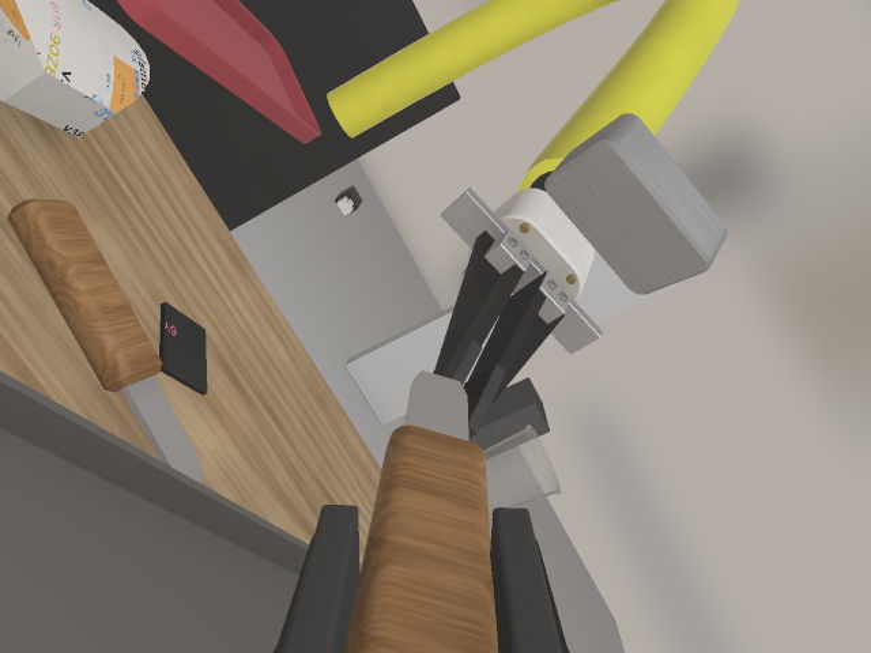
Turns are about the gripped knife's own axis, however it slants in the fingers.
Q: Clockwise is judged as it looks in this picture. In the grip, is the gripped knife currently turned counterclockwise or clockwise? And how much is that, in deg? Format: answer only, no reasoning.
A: Clockwise, 16°
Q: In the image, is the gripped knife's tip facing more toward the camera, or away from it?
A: Away
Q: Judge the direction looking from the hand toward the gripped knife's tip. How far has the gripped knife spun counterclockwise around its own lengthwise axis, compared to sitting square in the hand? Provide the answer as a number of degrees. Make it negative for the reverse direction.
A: -16
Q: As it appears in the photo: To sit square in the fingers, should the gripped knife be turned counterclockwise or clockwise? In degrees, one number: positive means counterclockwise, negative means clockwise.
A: 16
